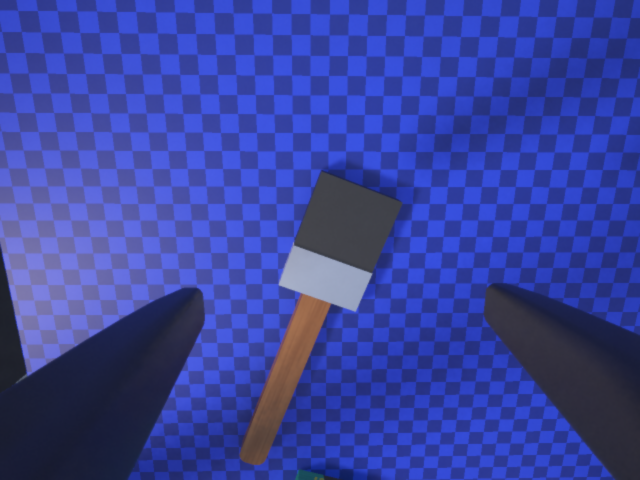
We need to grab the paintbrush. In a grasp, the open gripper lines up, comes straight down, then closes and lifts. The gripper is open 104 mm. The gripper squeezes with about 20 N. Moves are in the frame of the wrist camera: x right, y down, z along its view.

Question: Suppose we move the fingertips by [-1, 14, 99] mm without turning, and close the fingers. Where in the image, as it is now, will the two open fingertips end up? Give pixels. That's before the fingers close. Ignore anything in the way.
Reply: [249, 302] and [417, 299]

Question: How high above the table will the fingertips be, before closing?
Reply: 6 mm

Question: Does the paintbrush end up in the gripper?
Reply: Yes.

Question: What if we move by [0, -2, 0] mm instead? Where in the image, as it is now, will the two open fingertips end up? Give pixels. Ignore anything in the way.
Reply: [204, 301] and [484, 296]

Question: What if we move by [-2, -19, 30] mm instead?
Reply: [219, 251] and [452, 248]
